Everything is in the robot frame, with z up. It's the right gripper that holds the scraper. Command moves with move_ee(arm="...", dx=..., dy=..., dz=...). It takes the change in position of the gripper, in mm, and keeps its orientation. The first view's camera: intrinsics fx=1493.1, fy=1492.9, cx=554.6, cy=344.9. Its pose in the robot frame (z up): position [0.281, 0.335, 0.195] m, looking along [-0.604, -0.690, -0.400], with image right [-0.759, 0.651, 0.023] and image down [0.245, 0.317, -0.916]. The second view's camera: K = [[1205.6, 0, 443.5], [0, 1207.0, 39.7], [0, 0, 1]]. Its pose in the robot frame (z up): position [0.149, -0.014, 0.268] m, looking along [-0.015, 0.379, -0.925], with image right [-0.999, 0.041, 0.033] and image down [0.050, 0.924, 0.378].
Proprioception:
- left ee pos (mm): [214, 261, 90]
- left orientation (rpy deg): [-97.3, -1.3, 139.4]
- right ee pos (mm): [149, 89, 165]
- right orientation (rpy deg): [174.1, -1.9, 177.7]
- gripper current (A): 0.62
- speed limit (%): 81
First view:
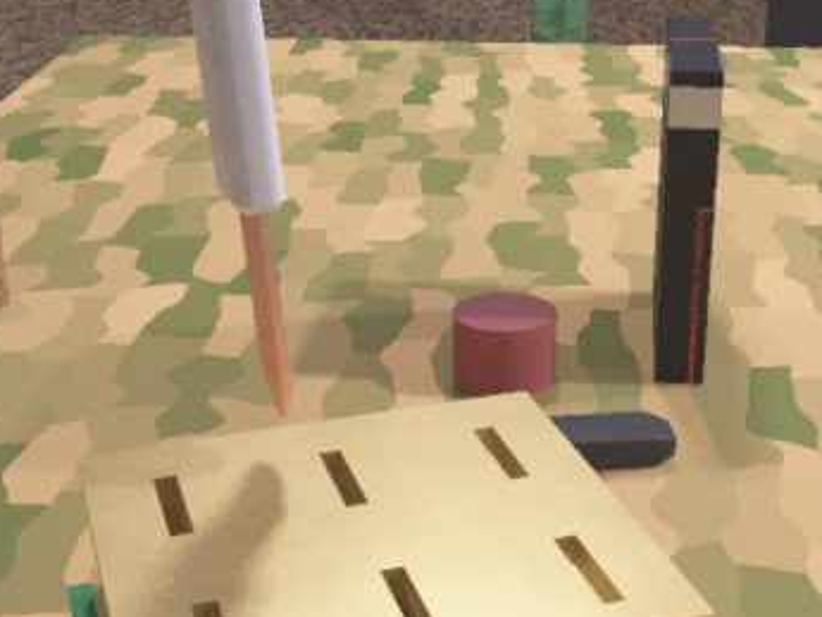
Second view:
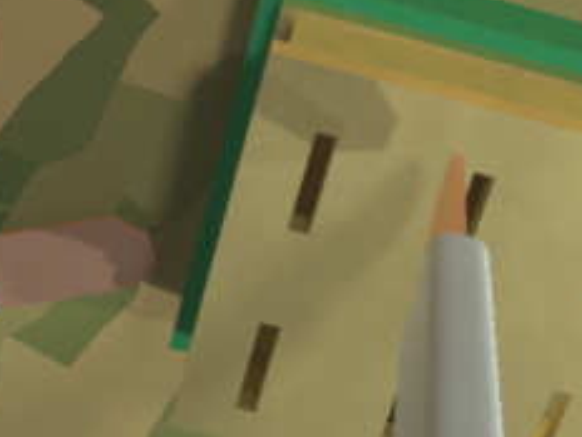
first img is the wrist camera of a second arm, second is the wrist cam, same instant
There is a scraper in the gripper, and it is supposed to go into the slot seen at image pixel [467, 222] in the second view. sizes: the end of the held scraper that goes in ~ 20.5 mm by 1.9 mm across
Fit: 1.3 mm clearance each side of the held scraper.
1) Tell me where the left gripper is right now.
[214, 261, 90]
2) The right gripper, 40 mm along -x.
move_ee(arm="right", dx=-40, dy=0, dz=0)
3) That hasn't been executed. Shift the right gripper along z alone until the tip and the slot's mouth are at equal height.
move_ee(arm="right", dx=0, dy=0, dz=-10)
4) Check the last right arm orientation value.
[174.1, -1.9, 177.7]
